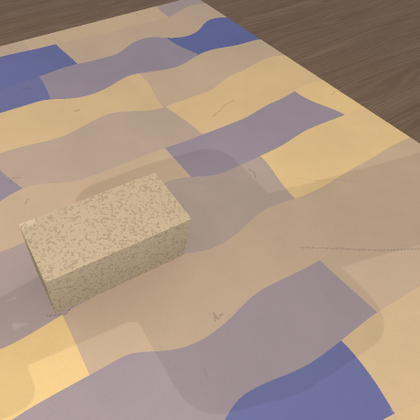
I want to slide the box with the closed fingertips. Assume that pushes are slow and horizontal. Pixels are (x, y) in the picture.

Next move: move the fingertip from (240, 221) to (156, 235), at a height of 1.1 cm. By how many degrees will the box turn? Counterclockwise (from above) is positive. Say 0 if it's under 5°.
0

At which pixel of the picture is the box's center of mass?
(107, 240)
